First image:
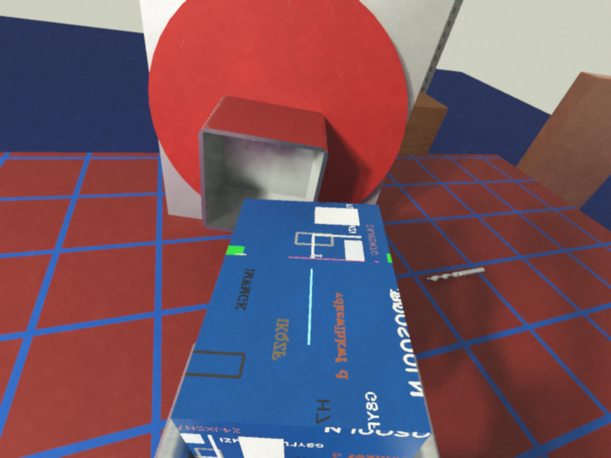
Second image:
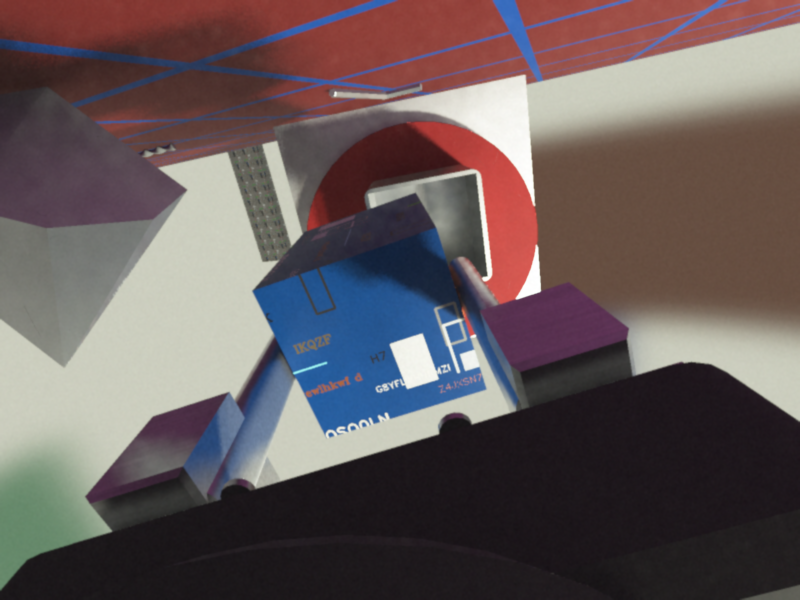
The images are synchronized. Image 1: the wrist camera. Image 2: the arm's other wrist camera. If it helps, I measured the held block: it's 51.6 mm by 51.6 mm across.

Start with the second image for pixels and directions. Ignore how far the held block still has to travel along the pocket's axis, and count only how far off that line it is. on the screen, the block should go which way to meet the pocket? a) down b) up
b
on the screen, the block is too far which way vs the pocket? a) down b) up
a
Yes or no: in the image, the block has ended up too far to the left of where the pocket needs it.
Yes
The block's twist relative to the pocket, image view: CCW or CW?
CCW
